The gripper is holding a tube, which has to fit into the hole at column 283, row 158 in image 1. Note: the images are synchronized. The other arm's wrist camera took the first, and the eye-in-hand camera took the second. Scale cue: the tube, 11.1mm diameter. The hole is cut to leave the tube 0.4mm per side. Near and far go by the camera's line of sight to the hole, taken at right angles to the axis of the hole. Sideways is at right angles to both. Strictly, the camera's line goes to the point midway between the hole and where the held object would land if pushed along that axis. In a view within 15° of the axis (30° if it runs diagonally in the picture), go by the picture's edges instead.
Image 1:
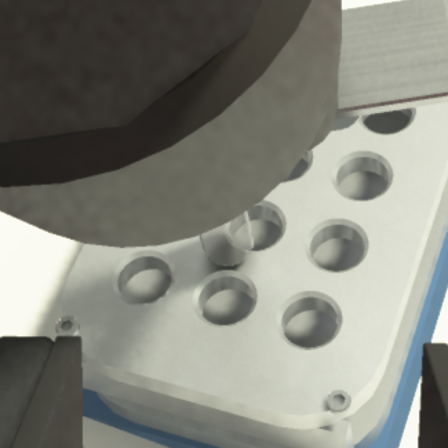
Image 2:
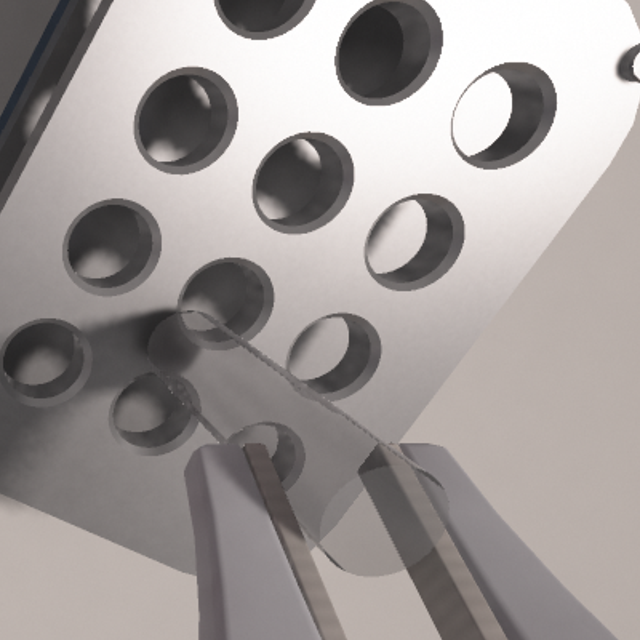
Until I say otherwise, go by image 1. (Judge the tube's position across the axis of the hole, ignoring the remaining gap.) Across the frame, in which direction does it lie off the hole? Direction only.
left
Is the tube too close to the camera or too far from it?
Too close
